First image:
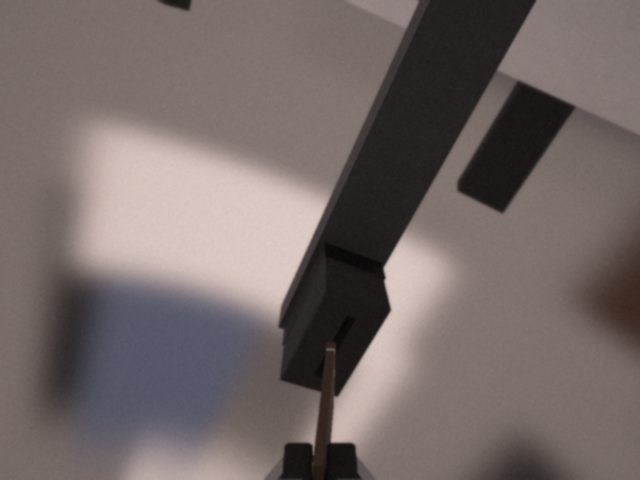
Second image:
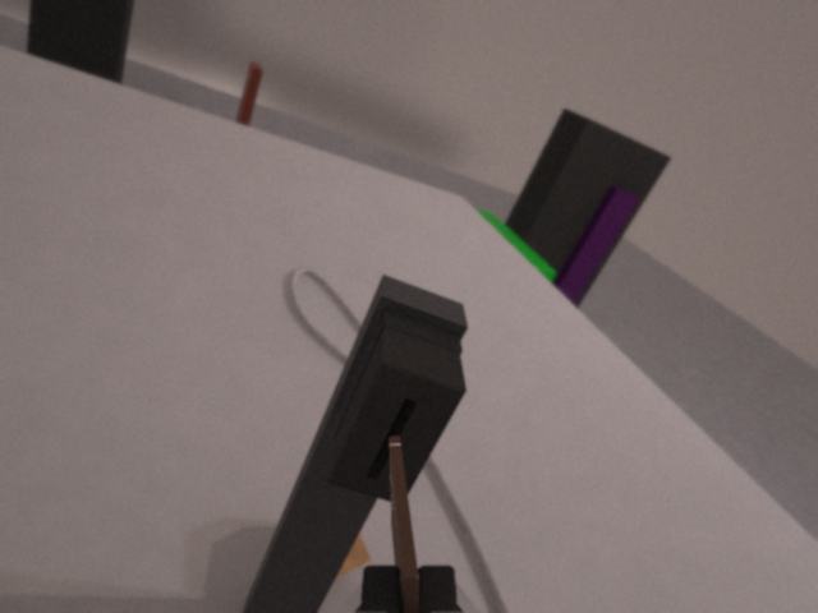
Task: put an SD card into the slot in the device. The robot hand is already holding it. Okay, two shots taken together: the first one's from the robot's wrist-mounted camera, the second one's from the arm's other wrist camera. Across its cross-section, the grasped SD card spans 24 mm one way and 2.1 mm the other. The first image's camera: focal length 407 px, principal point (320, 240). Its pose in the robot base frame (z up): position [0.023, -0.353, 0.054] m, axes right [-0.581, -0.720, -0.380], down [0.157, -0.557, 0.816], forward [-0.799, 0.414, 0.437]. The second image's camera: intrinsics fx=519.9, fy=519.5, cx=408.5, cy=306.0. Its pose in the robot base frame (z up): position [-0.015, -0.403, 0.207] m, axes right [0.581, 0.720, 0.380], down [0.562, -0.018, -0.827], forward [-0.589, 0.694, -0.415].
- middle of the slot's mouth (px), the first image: (334, 348)
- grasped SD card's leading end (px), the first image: (330, 375)
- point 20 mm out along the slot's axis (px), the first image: (336, 404)
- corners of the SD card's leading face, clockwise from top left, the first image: (327, 341), (335, 342), (334, 405), (326, 404)
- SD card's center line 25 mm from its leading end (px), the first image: (321, 466)
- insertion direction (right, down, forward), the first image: [0.00, -0.47, 0.88]
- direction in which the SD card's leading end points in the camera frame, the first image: [0.10, -0.50, 0.86]
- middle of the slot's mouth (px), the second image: (390, 441)
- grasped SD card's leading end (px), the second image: (395, 481)
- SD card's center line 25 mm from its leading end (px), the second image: (407, 590)
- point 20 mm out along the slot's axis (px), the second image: (388, 511)
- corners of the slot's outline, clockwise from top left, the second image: (405, 398), (417, 402), (377, 480), (366, 476)
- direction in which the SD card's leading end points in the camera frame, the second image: [-0.10, -0.42, 0.90]
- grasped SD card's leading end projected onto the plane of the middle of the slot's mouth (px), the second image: (396, 444)
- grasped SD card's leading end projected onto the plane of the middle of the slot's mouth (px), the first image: (330, 345)
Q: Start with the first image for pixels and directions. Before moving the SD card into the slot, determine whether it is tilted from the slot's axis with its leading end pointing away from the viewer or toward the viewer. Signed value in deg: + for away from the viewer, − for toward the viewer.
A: -2
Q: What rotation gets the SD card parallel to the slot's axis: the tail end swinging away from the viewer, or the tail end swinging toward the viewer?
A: toward
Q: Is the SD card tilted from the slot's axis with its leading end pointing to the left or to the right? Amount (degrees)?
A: right, 6 deg
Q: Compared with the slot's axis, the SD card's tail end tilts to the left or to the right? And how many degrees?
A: left, 6 deg
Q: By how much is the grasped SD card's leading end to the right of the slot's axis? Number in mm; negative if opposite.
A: -1
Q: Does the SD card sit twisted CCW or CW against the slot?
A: It sits twisted 22° CCW.
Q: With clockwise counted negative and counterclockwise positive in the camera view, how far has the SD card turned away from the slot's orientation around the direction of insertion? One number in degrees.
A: +22°
